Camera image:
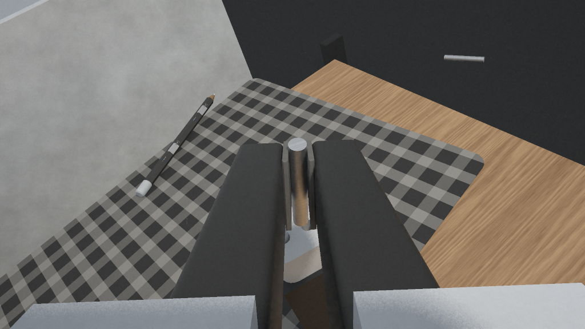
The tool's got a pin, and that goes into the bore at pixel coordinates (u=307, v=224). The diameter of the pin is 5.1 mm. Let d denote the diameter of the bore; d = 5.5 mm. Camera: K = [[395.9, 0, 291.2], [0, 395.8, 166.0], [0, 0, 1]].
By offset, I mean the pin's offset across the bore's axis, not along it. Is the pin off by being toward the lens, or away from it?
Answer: Toward the lens, 18.5 mm.

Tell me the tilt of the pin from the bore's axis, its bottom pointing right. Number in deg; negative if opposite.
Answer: -11

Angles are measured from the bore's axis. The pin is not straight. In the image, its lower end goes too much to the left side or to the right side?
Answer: left

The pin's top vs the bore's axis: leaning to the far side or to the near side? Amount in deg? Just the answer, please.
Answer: 5° to the near side

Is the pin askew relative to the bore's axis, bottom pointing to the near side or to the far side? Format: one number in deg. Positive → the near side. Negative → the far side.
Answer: -5
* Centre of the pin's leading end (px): (300, 220)
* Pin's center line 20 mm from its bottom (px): (299, 181)
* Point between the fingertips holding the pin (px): (298, 171)
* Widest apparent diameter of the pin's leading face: 15 px
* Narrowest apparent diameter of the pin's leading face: 13 px
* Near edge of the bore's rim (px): (309, 229)
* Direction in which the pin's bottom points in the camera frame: [0.04, 0.67, 0.74]
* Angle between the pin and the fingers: 61°
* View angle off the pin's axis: 35°
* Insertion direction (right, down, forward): [0.26, 0.67, 0.69]
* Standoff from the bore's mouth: 27.7 mm
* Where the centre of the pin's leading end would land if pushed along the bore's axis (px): (318, 262)
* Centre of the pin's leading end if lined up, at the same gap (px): (289, 181)
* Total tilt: 13°
